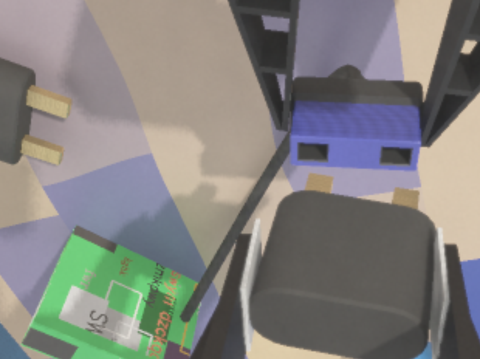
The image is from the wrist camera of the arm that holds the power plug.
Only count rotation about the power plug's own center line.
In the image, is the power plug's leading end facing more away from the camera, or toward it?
Away
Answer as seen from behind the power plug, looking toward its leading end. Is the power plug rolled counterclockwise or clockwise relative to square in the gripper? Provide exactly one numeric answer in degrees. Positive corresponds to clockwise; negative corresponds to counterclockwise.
4
